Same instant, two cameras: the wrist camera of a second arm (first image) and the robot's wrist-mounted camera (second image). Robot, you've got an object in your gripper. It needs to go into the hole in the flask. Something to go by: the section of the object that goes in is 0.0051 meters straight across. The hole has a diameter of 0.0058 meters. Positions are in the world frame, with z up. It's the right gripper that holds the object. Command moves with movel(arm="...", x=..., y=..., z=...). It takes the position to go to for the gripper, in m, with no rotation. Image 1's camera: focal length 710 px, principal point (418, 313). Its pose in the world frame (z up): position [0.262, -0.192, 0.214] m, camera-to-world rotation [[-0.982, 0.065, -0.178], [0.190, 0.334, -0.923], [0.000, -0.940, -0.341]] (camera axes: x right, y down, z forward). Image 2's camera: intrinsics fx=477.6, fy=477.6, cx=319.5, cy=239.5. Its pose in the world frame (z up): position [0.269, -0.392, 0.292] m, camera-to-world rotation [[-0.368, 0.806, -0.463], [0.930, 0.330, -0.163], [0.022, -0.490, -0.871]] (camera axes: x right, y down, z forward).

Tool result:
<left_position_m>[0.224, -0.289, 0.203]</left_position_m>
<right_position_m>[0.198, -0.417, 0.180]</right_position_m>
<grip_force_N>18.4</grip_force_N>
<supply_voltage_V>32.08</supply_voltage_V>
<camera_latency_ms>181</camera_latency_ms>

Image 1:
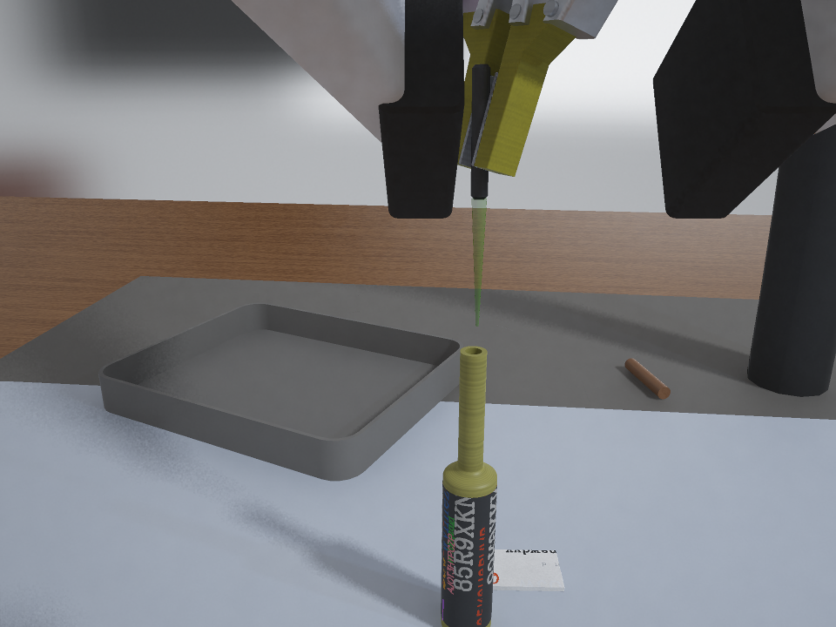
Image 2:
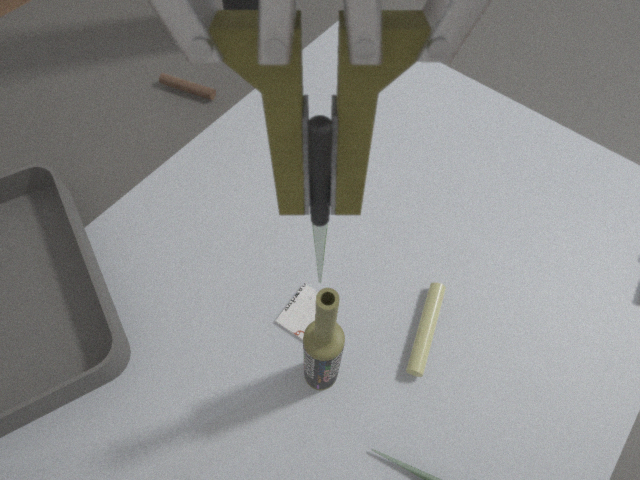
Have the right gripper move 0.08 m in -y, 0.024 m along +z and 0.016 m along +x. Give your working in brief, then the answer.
Now at [0.198, -0.417, 0.180]
Move by [0.016, -0.080, 0.024]
x: 0.198 + 0.016 = 0.214
y: -0.417 - 0.080 = -0.497
z: 0.180 + 0.024 = 0.204
Answer: movel(arm="right", x=0.214, y=-0.497, z=0.204)
